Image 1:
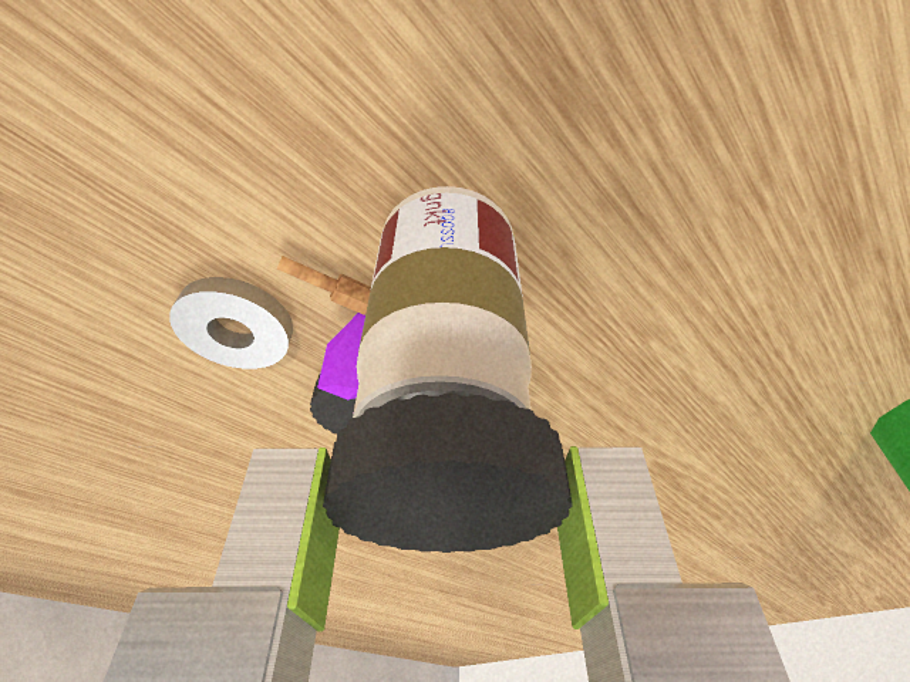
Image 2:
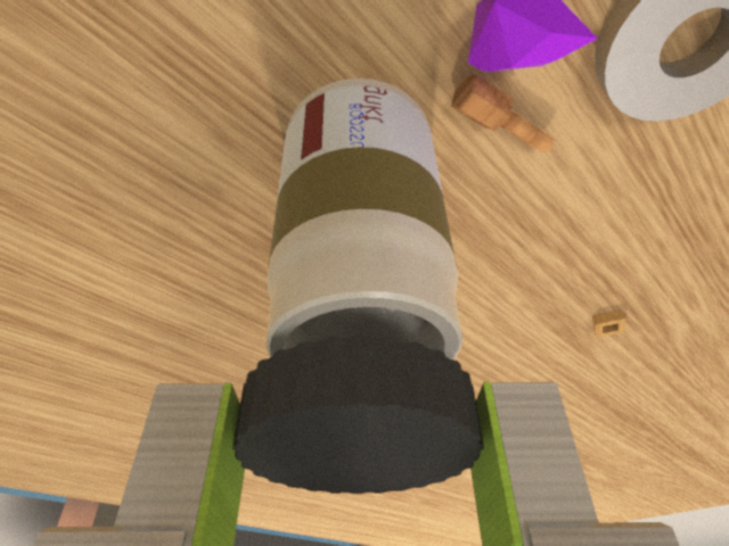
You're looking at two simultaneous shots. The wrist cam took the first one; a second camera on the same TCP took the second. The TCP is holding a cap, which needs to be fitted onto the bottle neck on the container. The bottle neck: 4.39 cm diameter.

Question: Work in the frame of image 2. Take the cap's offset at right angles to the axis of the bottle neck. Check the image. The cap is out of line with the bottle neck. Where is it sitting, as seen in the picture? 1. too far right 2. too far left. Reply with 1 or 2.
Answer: 2

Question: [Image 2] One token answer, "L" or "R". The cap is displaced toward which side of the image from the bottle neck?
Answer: L

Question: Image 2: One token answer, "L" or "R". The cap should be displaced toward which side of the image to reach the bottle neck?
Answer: R

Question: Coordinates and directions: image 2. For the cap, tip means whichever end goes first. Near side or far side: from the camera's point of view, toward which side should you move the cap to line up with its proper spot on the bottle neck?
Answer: Near side

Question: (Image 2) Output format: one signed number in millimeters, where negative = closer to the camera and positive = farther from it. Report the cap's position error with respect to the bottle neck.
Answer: 4.8

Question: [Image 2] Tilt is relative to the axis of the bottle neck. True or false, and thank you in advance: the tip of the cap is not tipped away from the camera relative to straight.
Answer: False

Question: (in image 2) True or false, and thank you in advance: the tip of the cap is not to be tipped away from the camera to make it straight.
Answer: True

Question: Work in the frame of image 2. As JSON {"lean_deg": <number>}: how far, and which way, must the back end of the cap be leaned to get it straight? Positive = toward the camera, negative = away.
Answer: {"lean_deg": -2}
